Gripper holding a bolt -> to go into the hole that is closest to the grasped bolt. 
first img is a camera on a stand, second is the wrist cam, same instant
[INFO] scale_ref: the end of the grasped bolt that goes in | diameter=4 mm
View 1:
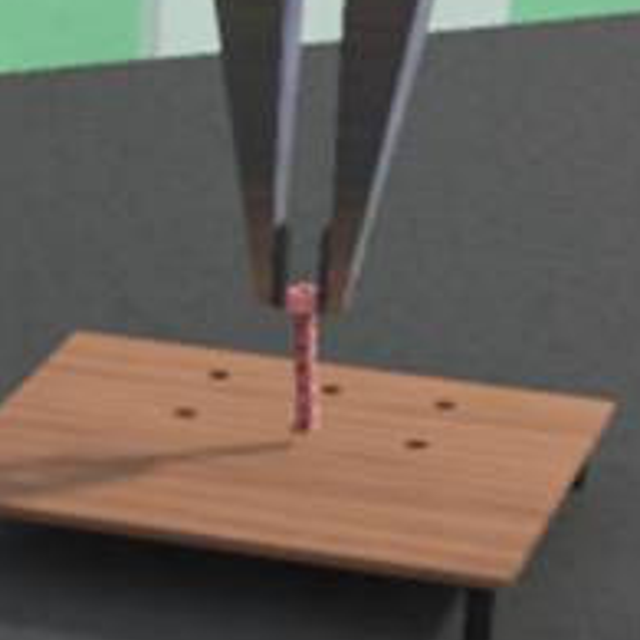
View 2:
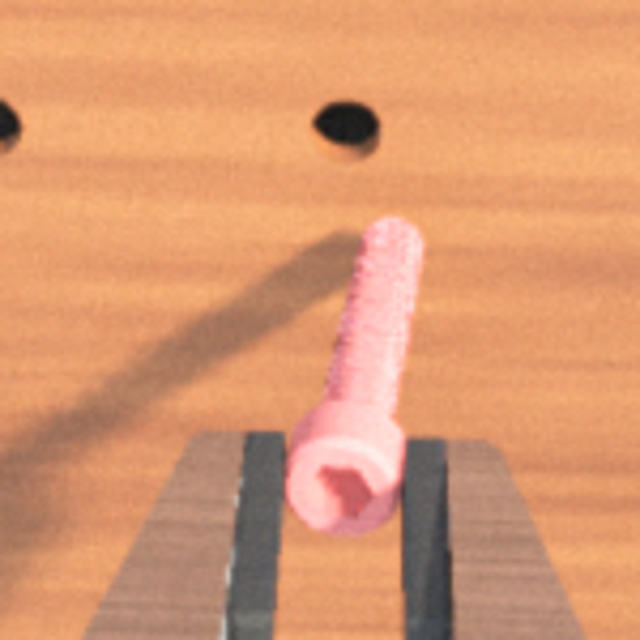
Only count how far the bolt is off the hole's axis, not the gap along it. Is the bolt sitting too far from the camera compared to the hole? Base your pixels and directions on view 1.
No
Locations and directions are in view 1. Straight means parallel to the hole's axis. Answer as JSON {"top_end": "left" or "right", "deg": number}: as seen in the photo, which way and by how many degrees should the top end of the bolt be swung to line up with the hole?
{"top_end": "right", "deg": 5}
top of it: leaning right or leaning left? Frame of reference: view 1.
left
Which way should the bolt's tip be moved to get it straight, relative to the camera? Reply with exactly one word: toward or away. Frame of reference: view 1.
away
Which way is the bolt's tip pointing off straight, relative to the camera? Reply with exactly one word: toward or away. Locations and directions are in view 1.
toward
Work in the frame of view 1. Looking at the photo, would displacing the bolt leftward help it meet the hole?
Yes
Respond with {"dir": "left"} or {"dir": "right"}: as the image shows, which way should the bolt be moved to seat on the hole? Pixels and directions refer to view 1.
{"dir": "left"}
